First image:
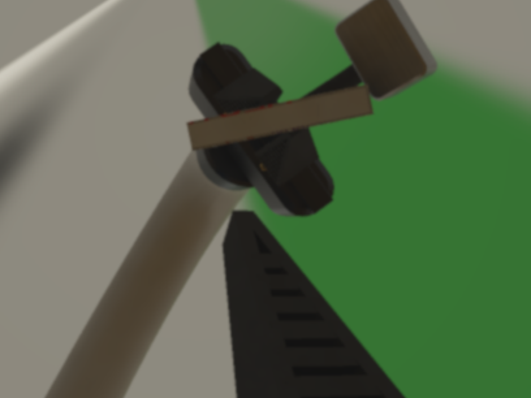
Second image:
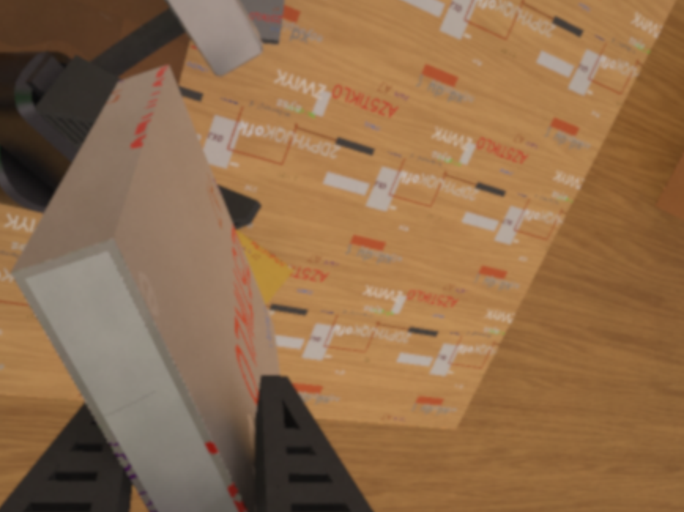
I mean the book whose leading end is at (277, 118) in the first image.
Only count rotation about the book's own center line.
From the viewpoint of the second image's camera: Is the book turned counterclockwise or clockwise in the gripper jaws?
counterclockwise
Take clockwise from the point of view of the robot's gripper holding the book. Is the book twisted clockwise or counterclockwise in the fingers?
counterclockwise
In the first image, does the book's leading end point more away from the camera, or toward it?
toward
